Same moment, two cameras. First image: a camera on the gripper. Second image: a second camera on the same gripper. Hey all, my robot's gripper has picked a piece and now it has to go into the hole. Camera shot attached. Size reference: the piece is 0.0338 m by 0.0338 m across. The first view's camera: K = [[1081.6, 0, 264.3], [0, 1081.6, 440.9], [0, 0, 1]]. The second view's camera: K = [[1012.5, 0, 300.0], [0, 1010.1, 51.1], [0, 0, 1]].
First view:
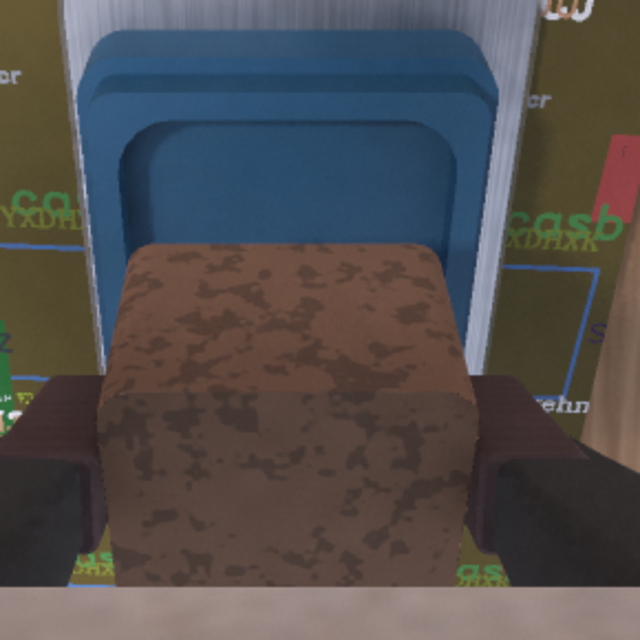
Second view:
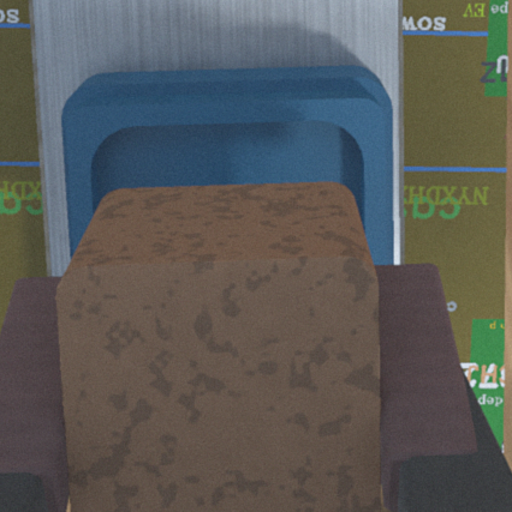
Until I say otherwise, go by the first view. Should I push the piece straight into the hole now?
Yes. It's lined up and straight, so guide it straight in.
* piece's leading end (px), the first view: (282, 374)
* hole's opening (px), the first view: (286, 274)
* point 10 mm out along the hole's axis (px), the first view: (287, 314)
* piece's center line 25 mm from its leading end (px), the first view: (285, 521)
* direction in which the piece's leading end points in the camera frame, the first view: [0.00, -0.62, 0.79]
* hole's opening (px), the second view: (231, 254)
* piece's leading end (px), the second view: (230, 306)
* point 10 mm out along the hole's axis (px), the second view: (228, 279)
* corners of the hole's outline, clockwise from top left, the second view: (87, 127), (363, 119), (367, 374), (103, 384)
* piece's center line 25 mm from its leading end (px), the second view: (223, 401)
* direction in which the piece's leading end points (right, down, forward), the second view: [-0.04, -0.17, 0.99]
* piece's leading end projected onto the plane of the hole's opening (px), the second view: (235, 248)
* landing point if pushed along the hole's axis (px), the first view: (280, 280)
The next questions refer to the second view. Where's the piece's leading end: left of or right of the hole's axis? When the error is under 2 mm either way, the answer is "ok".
ok
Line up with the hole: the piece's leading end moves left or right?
left
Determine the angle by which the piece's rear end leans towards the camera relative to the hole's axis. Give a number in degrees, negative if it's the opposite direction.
0
